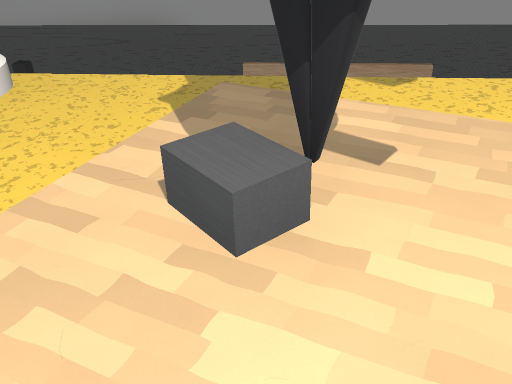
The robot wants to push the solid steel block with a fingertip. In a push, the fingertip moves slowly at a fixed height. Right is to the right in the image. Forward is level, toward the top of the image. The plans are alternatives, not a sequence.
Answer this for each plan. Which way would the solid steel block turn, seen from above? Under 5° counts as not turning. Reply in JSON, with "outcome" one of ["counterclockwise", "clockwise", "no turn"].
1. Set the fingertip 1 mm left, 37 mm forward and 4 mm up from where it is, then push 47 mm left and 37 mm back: {"outcome": "counterclockwise"}
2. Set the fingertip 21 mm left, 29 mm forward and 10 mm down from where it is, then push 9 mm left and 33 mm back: {"outcome": "counterclockwise"}
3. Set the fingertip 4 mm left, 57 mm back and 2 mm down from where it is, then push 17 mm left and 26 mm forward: {"outcome": "no turn"}
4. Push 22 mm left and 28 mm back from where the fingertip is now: {"outcome": "clockwise"}
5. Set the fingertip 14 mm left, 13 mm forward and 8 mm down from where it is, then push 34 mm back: {"outcome": "clockwise"}
